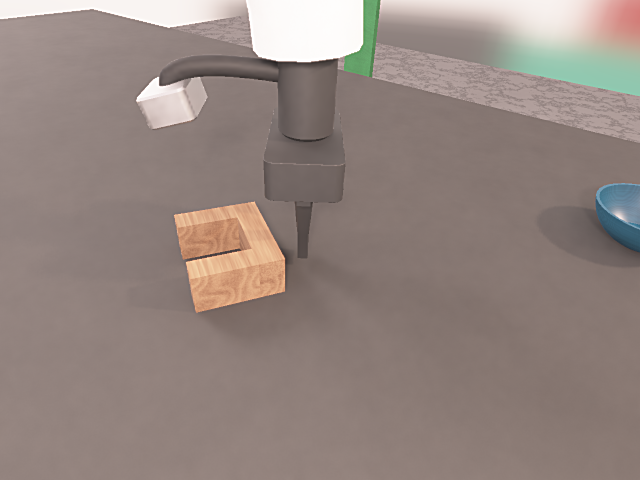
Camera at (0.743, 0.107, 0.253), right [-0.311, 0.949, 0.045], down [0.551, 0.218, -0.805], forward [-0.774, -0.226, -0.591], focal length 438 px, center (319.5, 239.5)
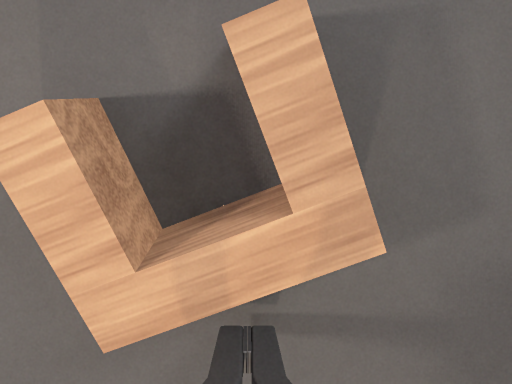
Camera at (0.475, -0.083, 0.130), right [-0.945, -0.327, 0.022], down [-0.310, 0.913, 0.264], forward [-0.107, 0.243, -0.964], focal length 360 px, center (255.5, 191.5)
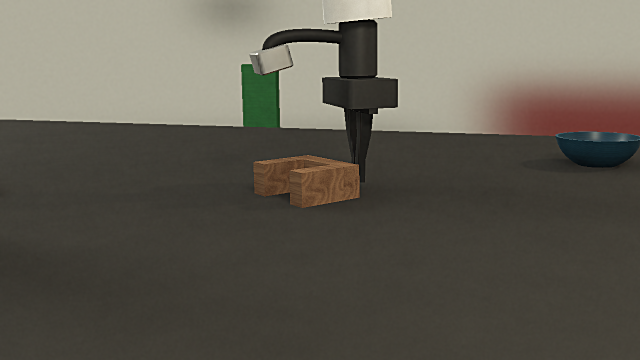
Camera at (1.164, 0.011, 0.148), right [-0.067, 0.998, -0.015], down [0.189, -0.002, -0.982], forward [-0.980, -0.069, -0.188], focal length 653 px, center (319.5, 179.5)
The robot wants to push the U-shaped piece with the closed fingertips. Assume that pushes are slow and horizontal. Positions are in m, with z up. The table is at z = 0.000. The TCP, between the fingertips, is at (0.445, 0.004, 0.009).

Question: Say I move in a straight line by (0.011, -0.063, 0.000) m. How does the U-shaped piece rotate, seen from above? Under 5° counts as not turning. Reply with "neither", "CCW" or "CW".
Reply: CCW
